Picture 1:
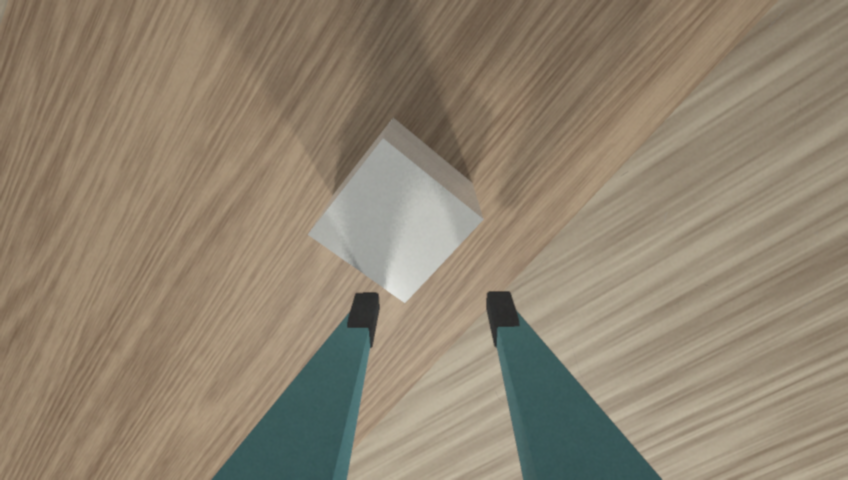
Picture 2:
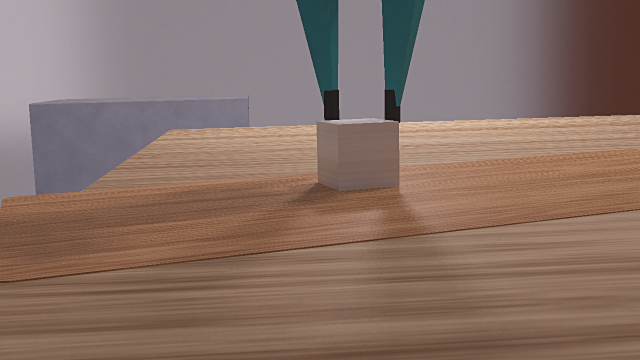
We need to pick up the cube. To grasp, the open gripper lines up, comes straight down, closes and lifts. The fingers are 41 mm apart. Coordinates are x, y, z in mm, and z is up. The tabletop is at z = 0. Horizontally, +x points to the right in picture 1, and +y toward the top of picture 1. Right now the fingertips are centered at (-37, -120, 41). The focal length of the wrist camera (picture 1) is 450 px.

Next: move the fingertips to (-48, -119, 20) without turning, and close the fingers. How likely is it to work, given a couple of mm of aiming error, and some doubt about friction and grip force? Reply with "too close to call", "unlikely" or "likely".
unlikely
